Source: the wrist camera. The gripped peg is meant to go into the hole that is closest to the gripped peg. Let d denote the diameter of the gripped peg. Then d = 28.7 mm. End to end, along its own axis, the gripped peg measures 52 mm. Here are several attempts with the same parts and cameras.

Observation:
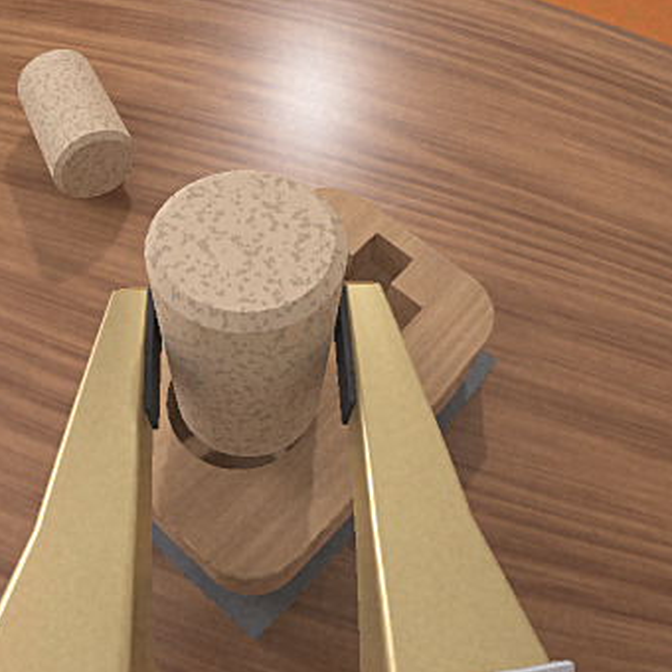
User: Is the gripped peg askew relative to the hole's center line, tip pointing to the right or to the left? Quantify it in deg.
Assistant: 0°

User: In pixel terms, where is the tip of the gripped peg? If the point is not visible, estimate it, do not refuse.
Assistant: (248, 393)

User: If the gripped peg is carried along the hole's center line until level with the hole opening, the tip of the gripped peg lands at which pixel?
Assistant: (248, 397)

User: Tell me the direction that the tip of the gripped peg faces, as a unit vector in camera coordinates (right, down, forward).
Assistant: [0.01, 0.54, 0.84]

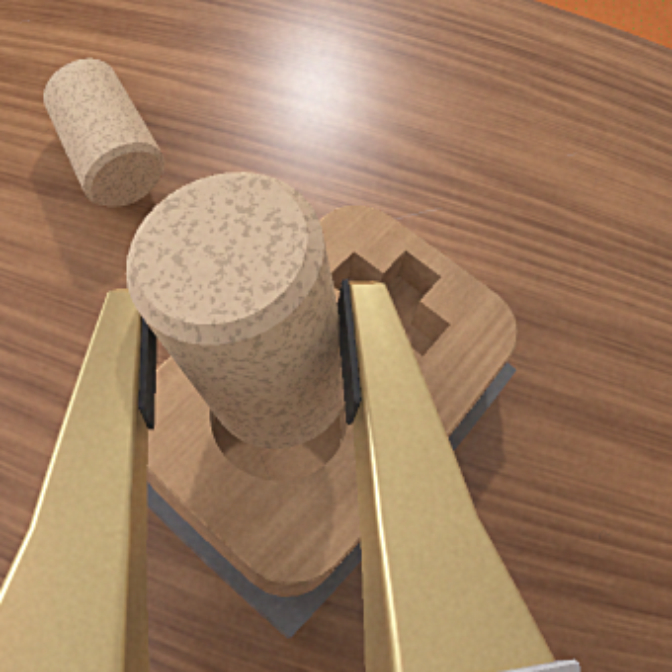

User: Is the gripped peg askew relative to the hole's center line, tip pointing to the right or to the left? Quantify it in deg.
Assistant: 11° right

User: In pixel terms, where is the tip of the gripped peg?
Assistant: (280, 383)

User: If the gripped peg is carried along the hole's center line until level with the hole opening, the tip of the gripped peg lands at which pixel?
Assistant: (278, 402)

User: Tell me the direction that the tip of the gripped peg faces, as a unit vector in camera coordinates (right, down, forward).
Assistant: [0.21, 0.48, 0.85]

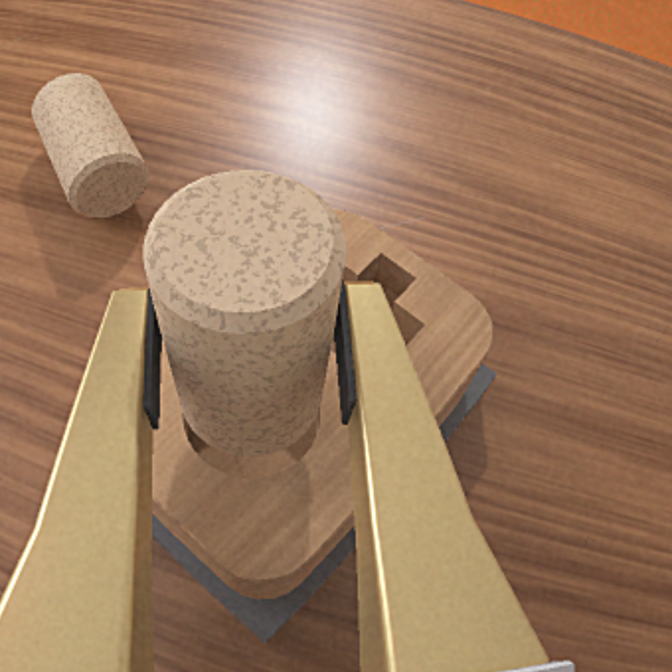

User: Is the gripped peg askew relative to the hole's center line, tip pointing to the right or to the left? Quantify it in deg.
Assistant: 0°

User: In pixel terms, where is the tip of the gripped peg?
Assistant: (250, 393)

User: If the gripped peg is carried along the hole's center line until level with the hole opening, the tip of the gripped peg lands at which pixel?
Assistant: (251, 412)

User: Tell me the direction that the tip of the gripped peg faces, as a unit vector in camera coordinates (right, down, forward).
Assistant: [0.03, 0.53, 0.85]

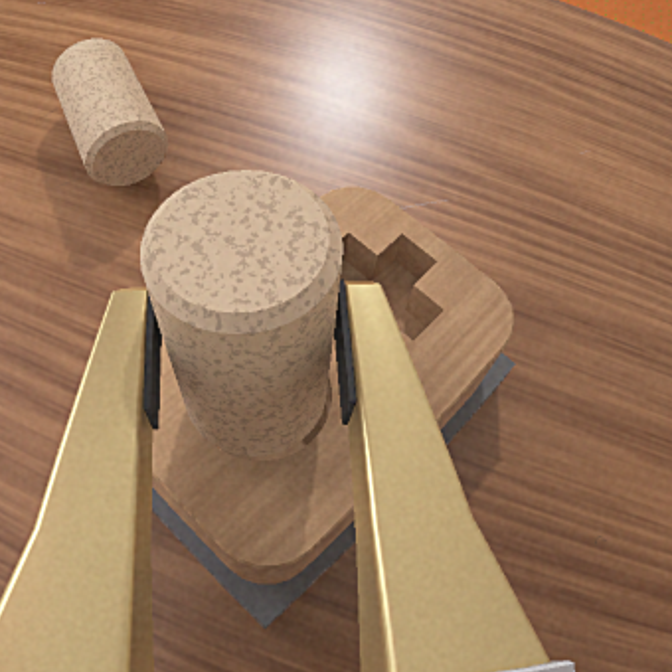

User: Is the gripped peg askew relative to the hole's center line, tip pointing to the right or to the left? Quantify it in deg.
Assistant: 2° right

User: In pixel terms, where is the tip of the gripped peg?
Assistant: (255, 392)

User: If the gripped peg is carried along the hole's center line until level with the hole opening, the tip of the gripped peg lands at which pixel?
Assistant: (255, 401)

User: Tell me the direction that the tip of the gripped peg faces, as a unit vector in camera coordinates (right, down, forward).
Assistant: [0.06, 0.53, 0.84]

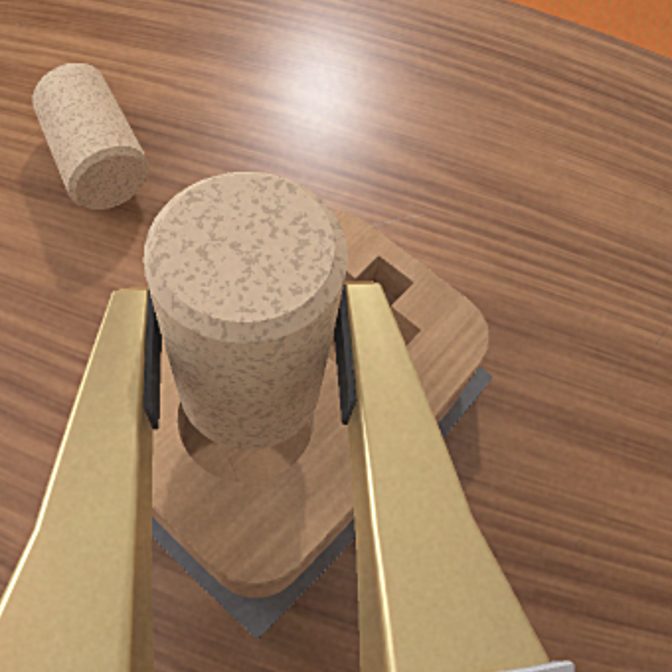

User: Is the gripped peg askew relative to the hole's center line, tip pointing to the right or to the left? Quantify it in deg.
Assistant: 0°

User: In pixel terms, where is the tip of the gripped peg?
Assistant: (249, 385)

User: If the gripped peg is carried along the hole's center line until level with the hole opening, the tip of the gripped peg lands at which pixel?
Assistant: (249, 406)

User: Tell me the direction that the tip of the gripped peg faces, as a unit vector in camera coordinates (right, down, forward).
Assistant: [0.02, 0.49, 0.87]

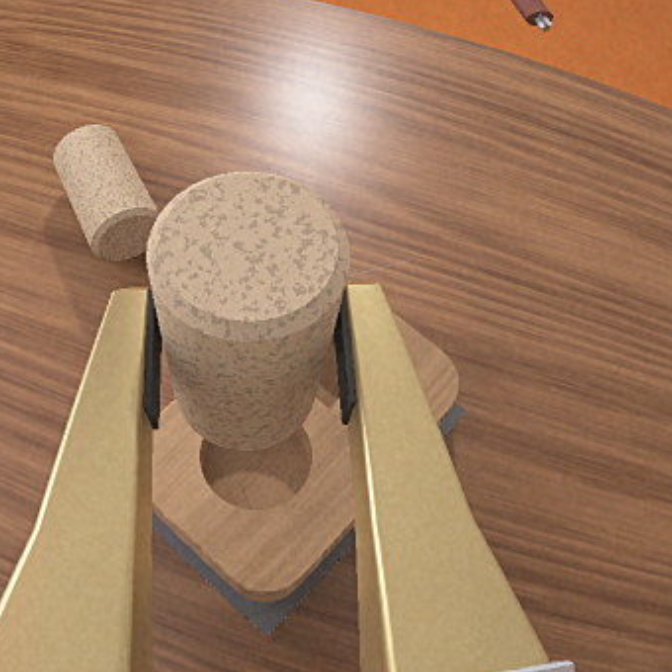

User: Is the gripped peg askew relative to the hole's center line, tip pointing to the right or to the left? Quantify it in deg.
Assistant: 1° left

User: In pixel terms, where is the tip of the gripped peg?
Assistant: (245, 386)

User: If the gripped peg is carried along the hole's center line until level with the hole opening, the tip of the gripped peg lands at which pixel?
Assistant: (248, 452)

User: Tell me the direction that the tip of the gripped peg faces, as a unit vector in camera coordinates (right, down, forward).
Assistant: [-0.01, 0.49, 0.87]
